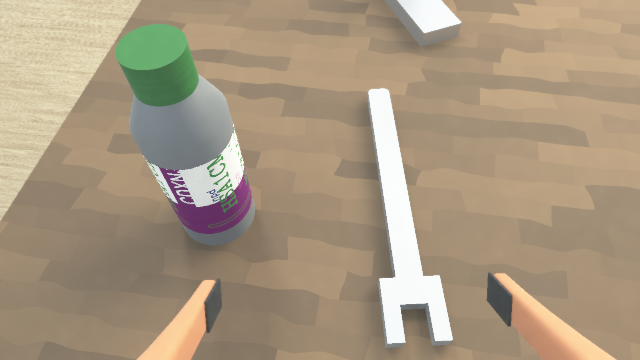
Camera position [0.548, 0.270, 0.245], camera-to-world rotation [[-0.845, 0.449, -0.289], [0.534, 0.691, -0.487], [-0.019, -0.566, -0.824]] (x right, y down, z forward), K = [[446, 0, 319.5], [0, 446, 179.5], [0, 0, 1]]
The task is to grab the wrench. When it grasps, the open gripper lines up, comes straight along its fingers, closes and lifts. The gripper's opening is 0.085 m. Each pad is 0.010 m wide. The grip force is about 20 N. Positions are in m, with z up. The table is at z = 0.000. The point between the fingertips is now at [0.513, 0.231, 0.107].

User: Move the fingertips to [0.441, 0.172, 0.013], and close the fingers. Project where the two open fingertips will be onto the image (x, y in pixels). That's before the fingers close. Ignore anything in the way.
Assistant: [319, 207] and [459, 204]

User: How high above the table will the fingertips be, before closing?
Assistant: 0.013 m

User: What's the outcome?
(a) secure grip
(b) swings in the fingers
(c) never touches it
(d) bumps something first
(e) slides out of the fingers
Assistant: c
